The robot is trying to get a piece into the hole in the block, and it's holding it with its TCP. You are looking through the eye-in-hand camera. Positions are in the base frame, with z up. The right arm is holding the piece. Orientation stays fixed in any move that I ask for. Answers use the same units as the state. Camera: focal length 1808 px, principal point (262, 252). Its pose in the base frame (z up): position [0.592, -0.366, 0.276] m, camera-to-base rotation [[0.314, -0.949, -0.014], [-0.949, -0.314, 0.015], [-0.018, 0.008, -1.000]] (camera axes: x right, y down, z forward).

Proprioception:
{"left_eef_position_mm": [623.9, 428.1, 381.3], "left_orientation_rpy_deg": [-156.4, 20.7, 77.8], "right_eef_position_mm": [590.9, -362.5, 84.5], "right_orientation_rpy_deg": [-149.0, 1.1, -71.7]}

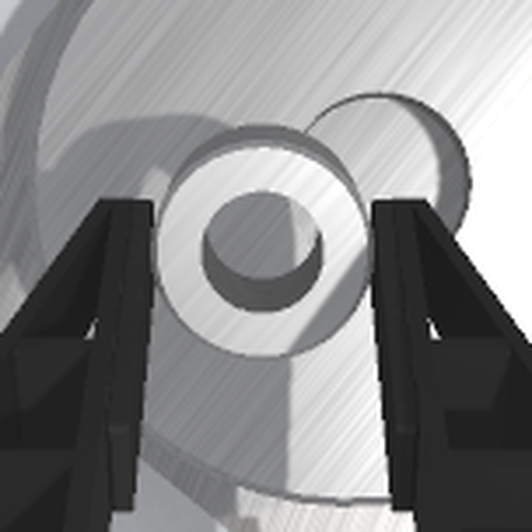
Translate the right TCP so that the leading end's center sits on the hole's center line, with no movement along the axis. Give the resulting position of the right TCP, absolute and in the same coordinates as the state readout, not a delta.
[600.6, -374.7, 84.5]
